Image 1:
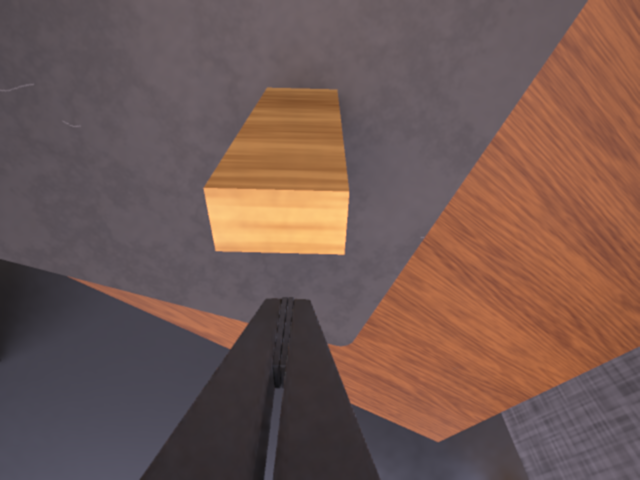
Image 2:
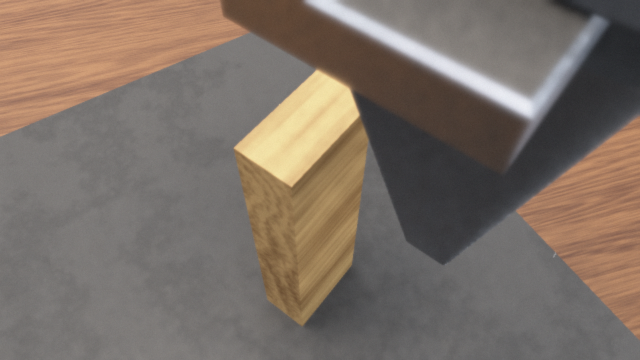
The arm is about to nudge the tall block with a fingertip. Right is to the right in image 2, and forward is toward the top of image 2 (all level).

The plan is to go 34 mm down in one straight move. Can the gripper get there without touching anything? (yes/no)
yes
